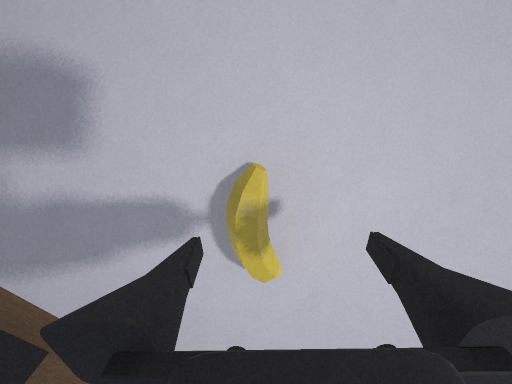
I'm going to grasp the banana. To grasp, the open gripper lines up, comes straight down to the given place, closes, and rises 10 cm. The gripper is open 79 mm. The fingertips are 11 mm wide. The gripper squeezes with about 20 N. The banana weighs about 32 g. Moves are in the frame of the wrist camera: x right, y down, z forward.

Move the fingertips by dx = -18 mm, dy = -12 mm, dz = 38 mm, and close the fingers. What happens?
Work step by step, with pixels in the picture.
Open fingertips: [189, 212] and [308, 208]
Their height above the table: 7 mm
Way in: clear.
The fingers overlap it by 17 mm from their tips.
Width at the pads: 27 mm
Once gripped, the pads press on it head-on.
Weight: about 32 g
Center of mass: [253, 235], 19 mm horizontally from the middle of where it's gripped
The pads can hold that.
Answer: It's held firmly, and lifts cleanly.

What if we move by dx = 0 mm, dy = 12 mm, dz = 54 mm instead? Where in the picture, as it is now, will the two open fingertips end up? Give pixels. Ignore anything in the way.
[220, 242] and [327, 239]

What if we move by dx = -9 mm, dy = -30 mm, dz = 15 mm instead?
[192, 183] and [335, 178]

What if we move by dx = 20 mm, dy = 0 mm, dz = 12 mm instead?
[244, 239] and [392, 235]
